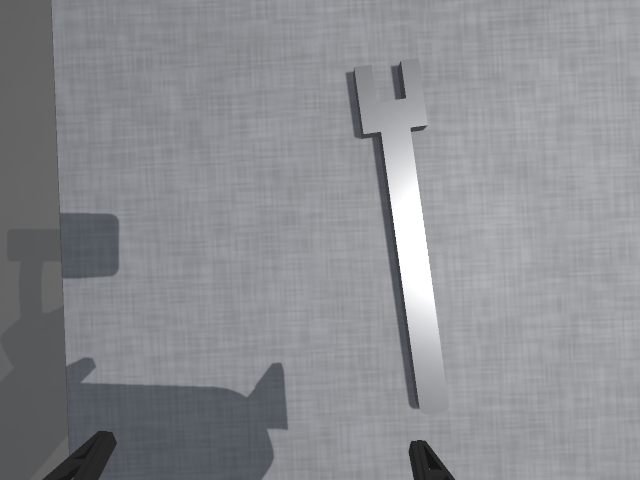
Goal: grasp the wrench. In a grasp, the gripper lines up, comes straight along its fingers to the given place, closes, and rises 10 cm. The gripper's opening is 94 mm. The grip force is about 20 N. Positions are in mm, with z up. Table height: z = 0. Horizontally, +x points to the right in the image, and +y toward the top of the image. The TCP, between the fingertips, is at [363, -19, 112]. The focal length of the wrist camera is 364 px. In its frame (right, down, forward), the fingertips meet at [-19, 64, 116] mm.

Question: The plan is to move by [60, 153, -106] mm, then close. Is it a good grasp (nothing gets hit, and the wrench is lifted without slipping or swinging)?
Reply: No

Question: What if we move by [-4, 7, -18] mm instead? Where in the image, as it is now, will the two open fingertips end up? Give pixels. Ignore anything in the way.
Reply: [130, 392] and [385, 399]

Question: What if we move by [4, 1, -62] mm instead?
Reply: [196, 366] and [387, 371]
